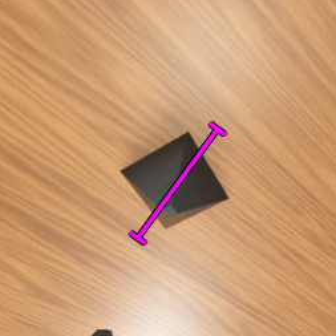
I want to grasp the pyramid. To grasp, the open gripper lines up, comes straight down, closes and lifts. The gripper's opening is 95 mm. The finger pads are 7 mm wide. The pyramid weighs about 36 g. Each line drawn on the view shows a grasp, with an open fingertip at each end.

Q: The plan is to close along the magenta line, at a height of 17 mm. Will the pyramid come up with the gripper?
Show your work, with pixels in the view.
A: Open fingertips: (137, 238) and (217, 129)
Way in: clear.
The fingers overlap it by 18 mm from their tips.
They meet a corner or a slope.
That's too steep for friction to hold.
Answer: No.
